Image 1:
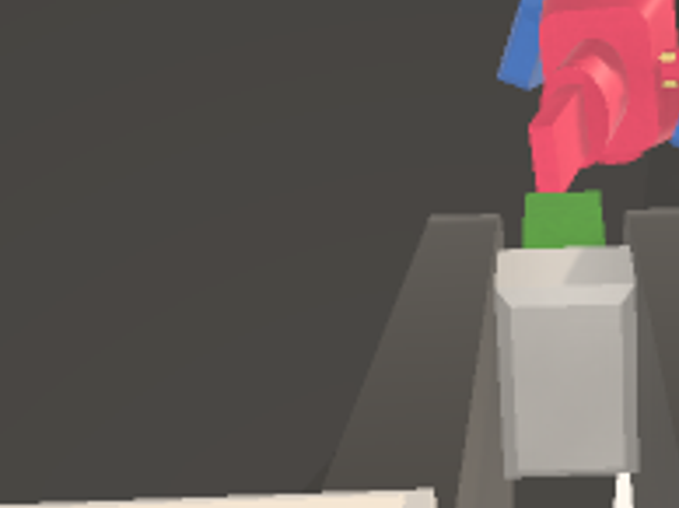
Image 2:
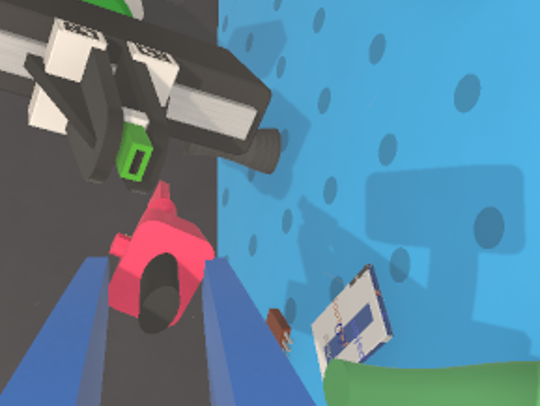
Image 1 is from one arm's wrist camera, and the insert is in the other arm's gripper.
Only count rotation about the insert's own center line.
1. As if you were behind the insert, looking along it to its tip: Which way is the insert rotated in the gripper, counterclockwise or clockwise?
Clockwise
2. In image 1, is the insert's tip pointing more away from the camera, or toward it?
Toward
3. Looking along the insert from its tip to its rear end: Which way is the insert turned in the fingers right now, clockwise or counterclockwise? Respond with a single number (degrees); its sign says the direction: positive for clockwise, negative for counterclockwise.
-25
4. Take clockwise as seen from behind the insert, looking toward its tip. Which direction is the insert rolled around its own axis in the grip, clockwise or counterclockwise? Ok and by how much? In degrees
Clockwise, 25°
